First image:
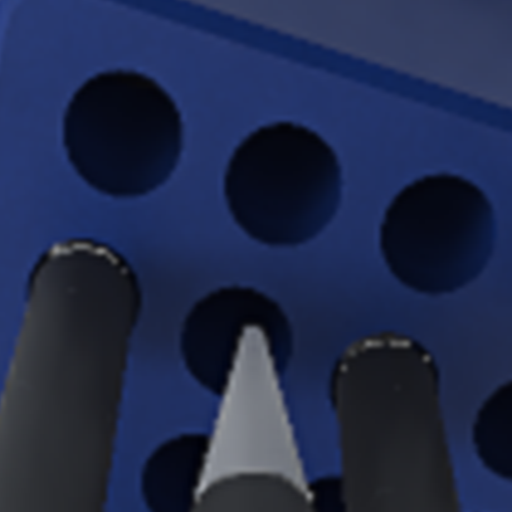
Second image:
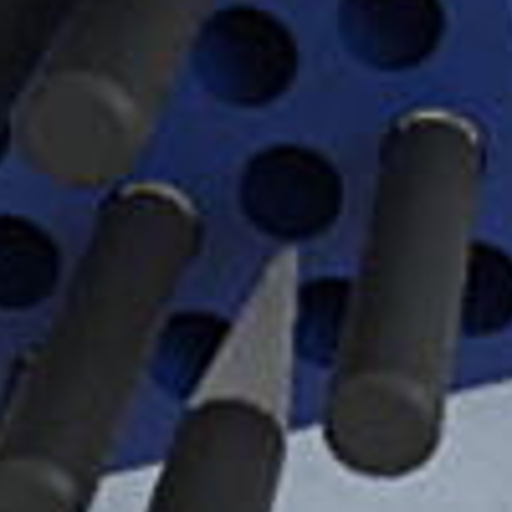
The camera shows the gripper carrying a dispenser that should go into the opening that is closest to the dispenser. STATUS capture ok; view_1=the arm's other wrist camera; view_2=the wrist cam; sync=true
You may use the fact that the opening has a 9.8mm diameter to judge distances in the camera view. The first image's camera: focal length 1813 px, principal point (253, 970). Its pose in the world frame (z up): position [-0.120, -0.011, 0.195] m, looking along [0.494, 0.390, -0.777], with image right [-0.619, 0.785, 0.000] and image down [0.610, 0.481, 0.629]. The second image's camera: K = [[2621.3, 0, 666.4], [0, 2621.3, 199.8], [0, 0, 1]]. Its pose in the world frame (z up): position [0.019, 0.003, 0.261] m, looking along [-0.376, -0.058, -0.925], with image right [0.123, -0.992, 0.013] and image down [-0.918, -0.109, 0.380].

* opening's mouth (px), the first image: (236, 343)
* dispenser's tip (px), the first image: (253, 336)
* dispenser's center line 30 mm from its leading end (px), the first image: (253, 489)
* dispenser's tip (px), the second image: (287, 255)
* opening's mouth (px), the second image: (290, 193)
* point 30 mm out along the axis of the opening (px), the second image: (245, 333)
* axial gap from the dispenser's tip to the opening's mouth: 6.7 mm
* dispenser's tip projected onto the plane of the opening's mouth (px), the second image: (296, 226)
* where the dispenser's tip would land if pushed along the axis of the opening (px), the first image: (253, 308)
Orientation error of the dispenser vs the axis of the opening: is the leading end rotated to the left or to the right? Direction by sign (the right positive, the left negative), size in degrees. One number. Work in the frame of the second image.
0
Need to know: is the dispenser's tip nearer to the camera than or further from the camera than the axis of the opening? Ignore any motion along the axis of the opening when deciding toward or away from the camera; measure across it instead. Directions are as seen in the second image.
further
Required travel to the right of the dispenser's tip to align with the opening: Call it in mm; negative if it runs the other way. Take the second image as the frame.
-1.4
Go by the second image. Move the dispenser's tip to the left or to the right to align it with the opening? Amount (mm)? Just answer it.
left, 1.4 mm
